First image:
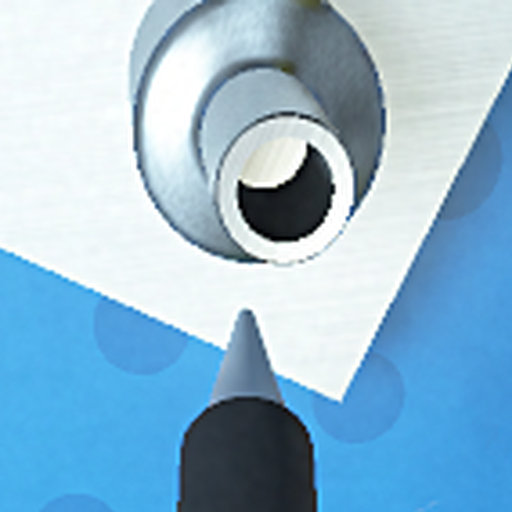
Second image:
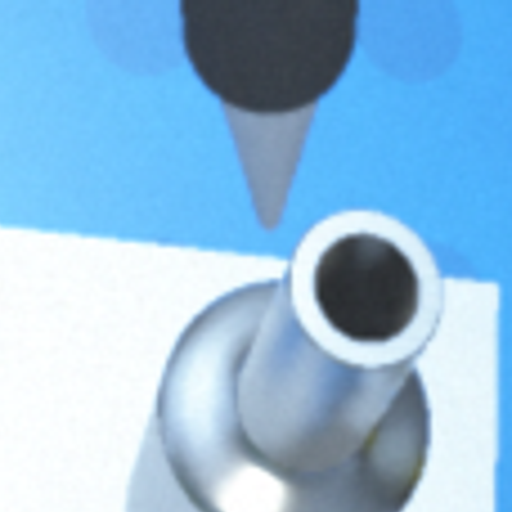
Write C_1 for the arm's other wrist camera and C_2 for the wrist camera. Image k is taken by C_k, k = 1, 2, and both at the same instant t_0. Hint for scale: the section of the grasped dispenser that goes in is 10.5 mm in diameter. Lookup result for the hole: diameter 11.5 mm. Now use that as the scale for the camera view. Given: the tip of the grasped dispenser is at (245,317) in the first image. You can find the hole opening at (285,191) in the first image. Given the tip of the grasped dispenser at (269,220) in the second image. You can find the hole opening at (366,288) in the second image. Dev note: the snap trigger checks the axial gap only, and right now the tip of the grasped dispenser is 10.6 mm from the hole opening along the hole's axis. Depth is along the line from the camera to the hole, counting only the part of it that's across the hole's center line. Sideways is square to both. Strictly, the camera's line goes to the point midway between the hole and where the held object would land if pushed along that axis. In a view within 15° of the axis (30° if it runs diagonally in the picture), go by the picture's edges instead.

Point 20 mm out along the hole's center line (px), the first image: (305,236)
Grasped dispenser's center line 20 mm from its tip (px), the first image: (246,408)
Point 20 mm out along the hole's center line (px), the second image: (422,185)
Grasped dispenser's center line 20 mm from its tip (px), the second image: (269,97)
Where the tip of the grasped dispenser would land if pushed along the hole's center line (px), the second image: (249,273)
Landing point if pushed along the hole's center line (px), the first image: (238,290)
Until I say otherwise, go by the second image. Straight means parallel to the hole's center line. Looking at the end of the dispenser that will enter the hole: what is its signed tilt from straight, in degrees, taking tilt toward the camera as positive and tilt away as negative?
-5°
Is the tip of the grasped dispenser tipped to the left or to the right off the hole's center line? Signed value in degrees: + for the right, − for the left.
10
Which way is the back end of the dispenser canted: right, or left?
It's canted left.
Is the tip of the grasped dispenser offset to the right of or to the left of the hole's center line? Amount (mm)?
11 mm left
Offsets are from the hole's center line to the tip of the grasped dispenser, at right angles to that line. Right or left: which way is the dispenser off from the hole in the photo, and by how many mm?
Left, 11 mm
